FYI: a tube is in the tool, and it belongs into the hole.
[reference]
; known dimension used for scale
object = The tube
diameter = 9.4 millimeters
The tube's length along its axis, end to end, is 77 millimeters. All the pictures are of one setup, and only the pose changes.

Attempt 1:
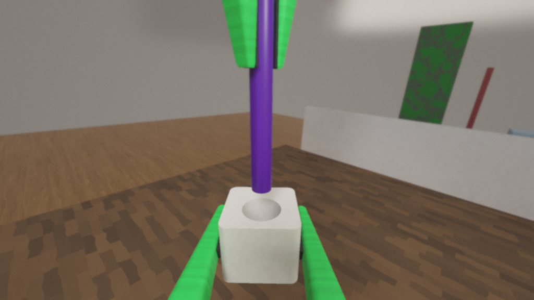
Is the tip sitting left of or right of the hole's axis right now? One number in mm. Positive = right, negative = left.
0

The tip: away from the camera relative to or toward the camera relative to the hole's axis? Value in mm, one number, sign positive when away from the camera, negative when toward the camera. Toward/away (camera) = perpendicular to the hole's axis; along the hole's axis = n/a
0

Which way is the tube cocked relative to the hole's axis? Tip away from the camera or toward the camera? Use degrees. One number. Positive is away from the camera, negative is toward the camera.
0
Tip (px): (261, 188)
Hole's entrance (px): (261, 208)
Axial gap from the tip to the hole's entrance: 11 mm

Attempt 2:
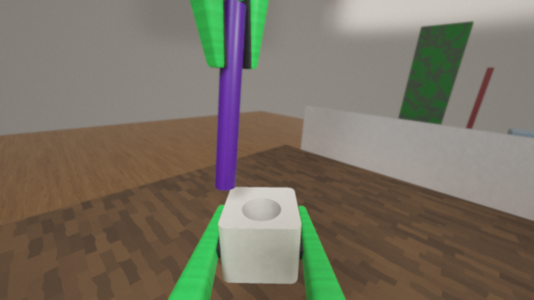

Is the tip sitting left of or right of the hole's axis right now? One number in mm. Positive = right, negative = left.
-17

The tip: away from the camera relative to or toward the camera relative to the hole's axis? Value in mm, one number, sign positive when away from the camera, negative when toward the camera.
3

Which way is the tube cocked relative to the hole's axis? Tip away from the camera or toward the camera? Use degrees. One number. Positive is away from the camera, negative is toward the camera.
-6
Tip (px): (225, 186)
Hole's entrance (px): (261, 208)
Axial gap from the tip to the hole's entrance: 12 mm

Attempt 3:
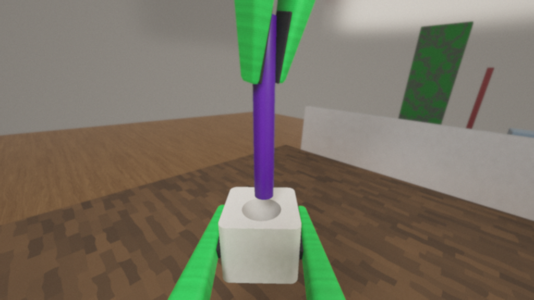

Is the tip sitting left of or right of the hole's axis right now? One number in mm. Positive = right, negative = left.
1

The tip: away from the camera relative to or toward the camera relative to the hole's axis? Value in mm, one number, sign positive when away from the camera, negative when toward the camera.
3

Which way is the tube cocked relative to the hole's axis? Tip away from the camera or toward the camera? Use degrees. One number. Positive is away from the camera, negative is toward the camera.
0
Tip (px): (263, 194)
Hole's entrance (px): (261, 208)
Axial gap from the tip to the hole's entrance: 6 mm

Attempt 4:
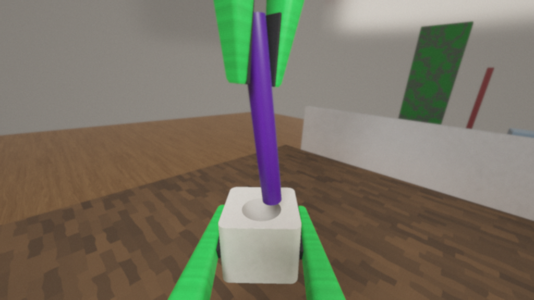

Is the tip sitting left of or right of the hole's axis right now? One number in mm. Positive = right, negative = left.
5

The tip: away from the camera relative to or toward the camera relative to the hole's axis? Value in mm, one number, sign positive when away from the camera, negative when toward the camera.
0

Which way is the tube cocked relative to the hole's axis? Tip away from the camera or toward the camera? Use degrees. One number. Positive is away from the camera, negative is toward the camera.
3
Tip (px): (272, 199)
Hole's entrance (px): (261, 208)
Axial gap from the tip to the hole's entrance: 5 mm

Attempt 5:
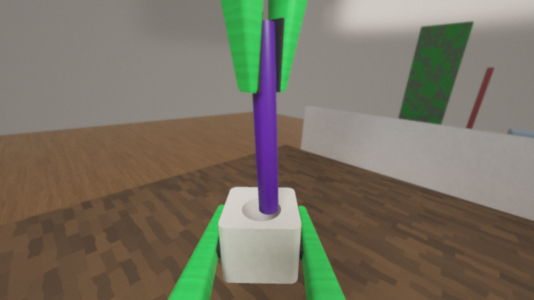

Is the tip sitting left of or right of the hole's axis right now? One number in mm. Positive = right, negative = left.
3

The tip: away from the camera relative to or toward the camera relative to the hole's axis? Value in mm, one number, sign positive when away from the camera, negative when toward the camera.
-3

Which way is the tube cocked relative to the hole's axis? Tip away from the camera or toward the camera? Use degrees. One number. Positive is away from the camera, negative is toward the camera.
0
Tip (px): (268, 208)
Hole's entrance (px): (261, 208)
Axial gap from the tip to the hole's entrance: 2 mm

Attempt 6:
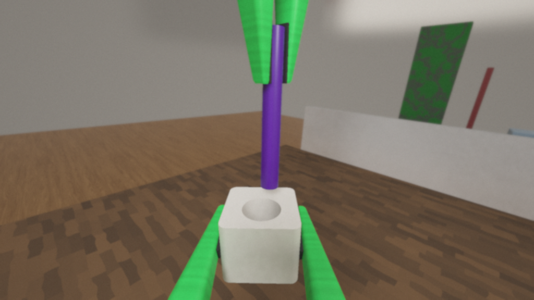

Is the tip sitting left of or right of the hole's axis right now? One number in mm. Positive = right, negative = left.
4

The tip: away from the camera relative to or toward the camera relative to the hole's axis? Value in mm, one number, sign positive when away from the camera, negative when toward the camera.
14

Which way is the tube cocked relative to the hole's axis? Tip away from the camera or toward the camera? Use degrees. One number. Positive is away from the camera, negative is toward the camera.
-3
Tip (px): (269, 186)
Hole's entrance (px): (261, 208)
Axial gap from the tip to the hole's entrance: 5 mm

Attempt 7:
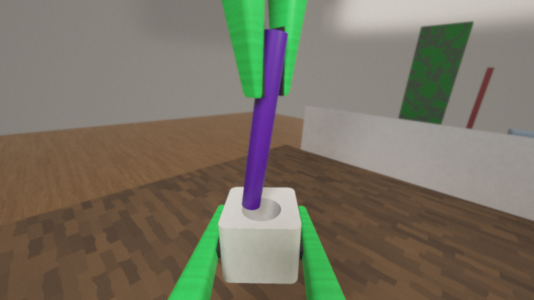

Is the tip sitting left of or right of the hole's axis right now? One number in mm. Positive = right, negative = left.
-5

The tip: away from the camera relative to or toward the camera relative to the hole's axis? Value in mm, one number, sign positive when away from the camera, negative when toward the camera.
3

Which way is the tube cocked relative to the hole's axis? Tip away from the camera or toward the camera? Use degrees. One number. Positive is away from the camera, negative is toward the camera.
3
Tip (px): (250, 204)
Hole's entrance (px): (261, 208)
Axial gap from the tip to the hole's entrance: 1 mm

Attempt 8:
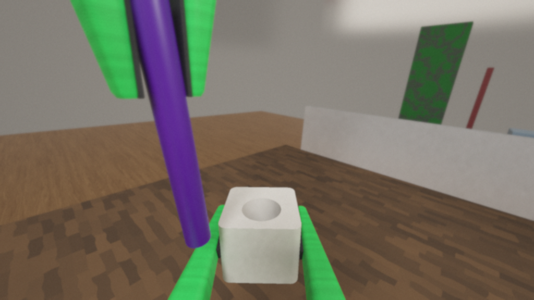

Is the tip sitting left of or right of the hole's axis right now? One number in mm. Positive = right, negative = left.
-27

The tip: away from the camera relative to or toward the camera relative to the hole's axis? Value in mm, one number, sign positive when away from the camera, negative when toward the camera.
-18

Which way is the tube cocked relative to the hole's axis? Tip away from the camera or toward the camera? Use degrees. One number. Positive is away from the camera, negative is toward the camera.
6
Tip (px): (198, 238)
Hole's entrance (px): (261, 208)
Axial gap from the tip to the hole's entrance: 3 mm
